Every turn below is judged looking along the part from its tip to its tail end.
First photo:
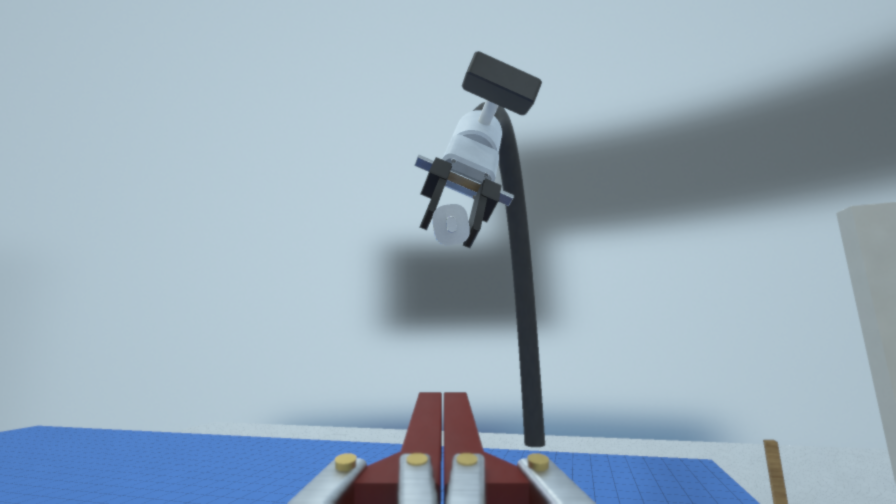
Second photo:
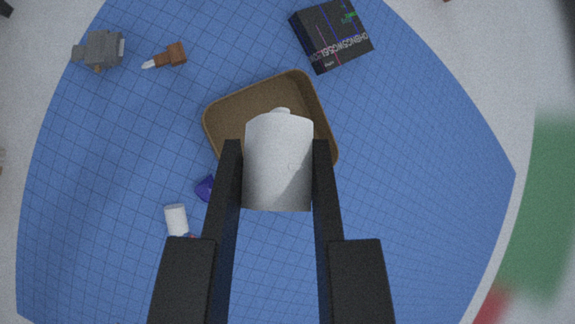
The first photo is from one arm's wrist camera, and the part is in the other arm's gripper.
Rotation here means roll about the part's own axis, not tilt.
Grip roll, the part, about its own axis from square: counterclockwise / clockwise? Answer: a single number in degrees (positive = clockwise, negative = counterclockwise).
-31
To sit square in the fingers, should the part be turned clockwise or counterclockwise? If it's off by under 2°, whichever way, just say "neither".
clockwise
